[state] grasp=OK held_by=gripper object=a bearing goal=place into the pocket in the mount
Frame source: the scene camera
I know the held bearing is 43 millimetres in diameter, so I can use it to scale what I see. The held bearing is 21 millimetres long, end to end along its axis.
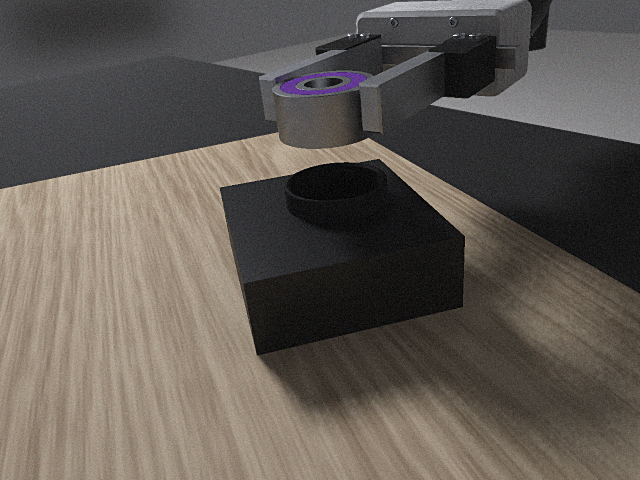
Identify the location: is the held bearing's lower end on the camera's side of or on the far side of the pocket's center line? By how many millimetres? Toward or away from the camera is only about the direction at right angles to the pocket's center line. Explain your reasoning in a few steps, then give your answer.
Bottom at x=328, y=131, pocket at x=335, y=180
Gap along the axis ≈ 26.0 mm
Pushed straight in, it lands at x=333, y=186
Its miss has a component of 6.3 px towards the camera
Scale that way ≈ 0.82 px/mm
Offset = 6.3 / 0.82 = 7.7 mm
Answer: Camera's side, 7.7 mm
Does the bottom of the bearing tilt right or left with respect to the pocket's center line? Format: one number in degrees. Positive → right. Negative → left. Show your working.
Bottom at x=328, y=131
20 mm back along its center line: x=323, y=85
If it were straight, that would be at x=324, y=84
The difference has a component of 0.6 px left
At about 2.4 px/mm, that's 0.6 / 2.4 = 0.2 mm
Its back end leans asin(0.2 / 20) = 1° that way, so its bottom points right
Answer: 1
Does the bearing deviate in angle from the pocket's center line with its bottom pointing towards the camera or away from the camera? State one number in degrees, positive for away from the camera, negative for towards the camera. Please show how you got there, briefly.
If it were straight, the bearing would be seen about 73° from end-on
It's seen about 72° from end-on
Its back end leans 73 - 72 = 1° towards the camera, so its bottom points away from the camera
Answer: 1
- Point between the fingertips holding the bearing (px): x=315, y=104
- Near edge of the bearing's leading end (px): x=329, y=148
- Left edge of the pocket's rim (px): x=288, y=184
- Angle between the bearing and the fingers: 90°
